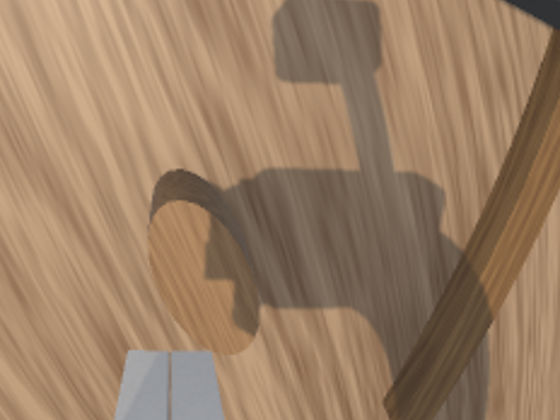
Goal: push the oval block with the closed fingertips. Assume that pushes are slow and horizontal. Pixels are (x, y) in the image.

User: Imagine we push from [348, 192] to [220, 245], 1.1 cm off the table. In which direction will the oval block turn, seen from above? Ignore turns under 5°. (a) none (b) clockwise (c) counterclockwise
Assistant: a
